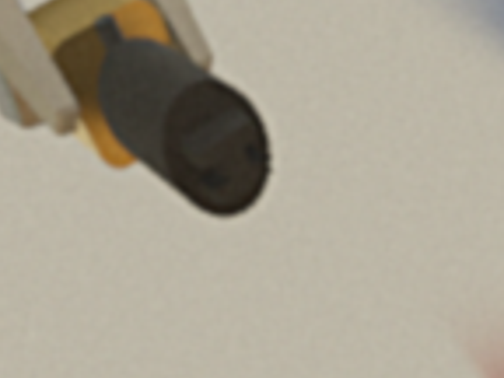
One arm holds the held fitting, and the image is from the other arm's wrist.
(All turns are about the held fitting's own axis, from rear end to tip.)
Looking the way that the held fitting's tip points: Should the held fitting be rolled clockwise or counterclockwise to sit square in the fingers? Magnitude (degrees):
12.5 degrees counterclockwise
